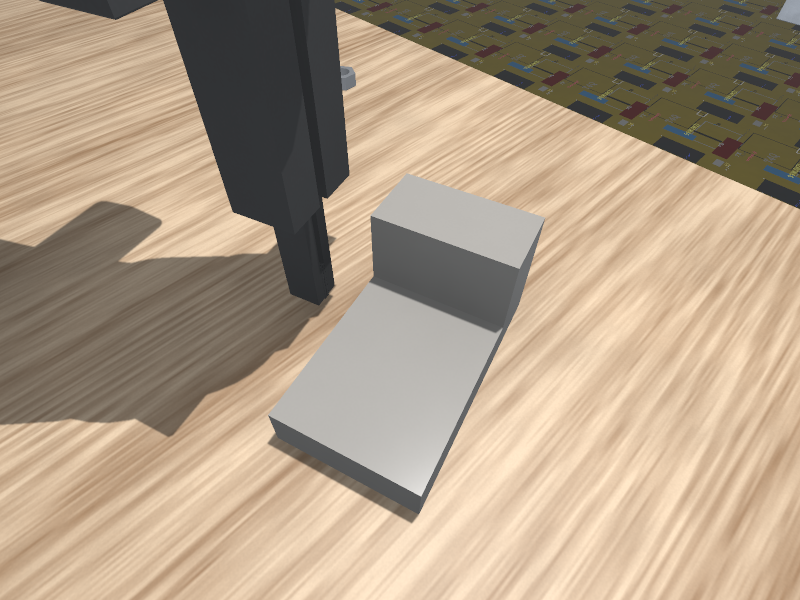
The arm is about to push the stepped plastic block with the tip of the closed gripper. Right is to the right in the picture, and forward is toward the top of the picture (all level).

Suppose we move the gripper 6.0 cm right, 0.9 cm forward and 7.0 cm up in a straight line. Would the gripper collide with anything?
Yes.
